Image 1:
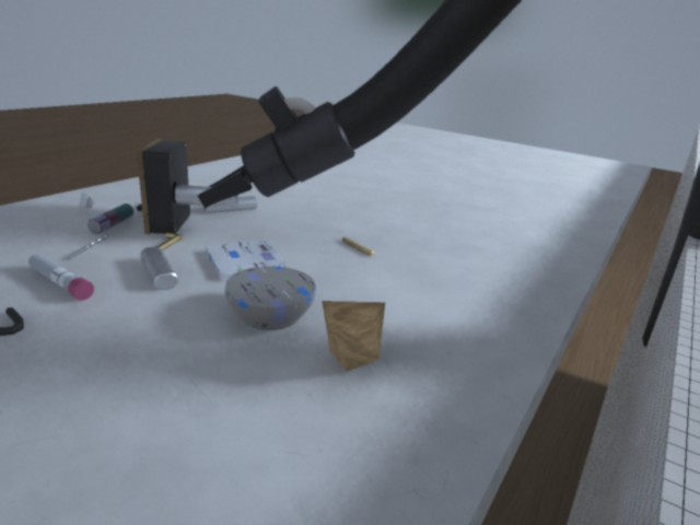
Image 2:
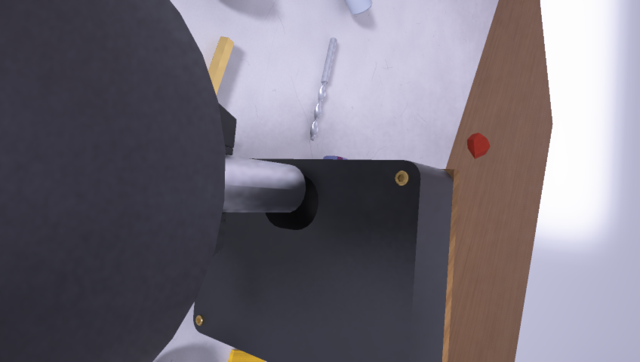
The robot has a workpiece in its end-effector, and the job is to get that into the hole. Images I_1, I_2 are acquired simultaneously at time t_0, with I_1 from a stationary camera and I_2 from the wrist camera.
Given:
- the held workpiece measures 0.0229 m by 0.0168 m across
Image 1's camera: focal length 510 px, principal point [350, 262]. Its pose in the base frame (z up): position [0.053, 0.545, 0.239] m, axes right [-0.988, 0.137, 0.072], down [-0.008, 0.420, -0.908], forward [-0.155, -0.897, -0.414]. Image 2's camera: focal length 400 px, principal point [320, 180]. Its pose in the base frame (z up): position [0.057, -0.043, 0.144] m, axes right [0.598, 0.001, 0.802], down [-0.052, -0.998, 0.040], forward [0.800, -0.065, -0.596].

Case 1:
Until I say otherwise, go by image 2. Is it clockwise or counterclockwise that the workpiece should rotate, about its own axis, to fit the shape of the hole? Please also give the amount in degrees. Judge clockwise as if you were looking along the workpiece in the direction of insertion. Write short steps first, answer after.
Across its tip, its midline runs from [280, 207] to [284, 167]
Matched to the hole, that would run from [281, 208] to [284, 167]
So it's rolled about 2° clockwise
So: Counterclockwise, 2°
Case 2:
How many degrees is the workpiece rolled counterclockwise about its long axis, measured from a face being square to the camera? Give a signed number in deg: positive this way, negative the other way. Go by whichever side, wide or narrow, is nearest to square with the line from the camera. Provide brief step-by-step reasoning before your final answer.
Across its tip, its midline runs from [280, 207] to [284, 167]
Square to the camera, that would run from [280, 208] to [284, 167]
So it's rolled about 2° clockwise
So: -2
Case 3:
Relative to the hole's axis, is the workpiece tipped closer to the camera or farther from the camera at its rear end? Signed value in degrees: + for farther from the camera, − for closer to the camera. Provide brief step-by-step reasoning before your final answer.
Tip at [282, 187]
20 mm back along its center line: [240, 184]
If it were straight, that would be at [240, 184]
The difference has a component of 0.0 px closer to the camera
At about 2.16 px/mm, that's 0.0 / 2.16 = 0.0 mm
Its rear end leans asin(0.0 / 20) = 0° that way
So: 0
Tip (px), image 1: [176, 194]
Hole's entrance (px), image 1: [175, 192]
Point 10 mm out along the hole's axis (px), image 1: [183, 192]
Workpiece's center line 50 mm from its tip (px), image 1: [219, 197]
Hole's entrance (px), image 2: [289, 201]
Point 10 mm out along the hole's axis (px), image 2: [270, 200]
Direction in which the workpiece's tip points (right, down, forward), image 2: [0.59, 0.07, 0.80]
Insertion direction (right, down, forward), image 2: [0.59, 0.07, 0.80]
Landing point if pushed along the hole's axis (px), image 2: [288, 188]
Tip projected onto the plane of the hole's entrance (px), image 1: [173, 194]
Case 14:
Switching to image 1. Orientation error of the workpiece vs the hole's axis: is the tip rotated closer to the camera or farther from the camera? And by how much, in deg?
0°
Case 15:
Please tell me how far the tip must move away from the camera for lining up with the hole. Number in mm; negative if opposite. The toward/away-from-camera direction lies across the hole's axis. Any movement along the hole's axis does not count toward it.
+4.1
